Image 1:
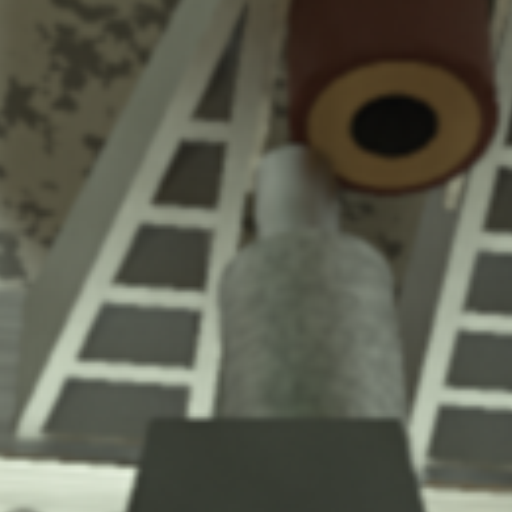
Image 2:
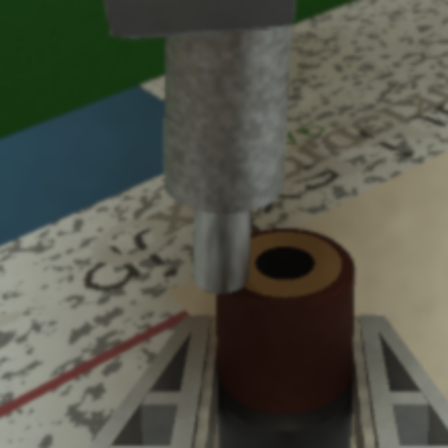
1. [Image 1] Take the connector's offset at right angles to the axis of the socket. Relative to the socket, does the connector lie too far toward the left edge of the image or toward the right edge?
It lies too far toward the left edge.
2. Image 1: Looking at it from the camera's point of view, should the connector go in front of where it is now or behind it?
front
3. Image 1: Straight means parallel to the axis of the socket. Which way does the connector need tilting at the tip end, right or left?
Right
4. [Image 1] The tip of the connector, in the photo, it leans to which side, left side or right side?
left
